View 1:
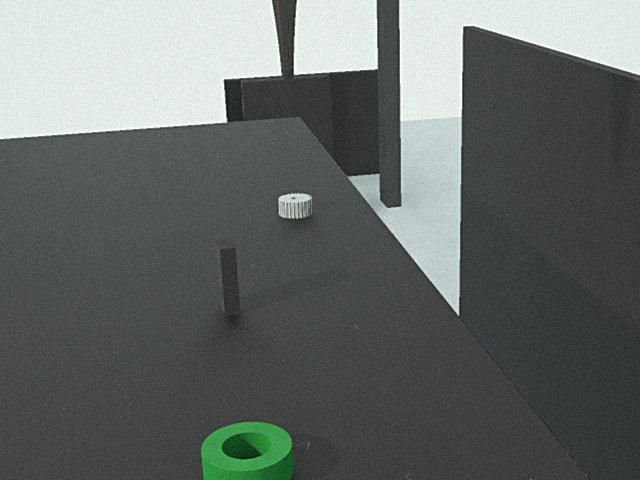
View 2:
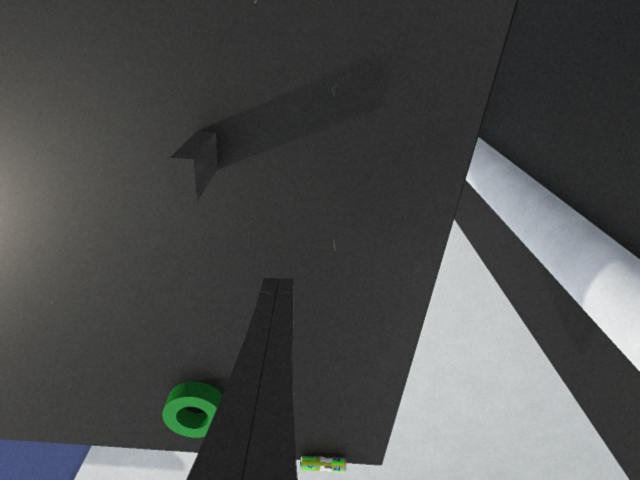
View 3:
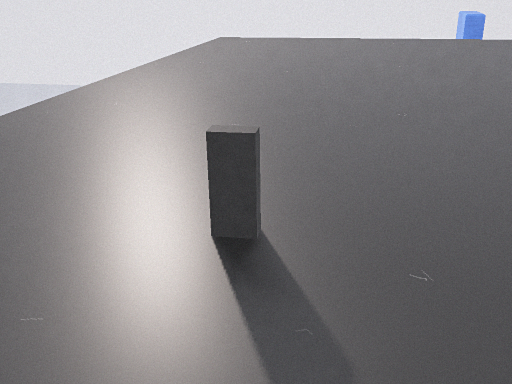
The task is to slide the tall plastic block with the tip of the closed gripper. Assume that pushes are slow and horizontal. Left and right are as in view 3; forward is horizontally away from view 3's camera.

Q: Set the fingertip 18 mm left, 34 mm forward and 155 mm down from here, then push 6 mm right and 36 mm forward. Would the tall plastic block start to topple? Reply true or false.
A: true
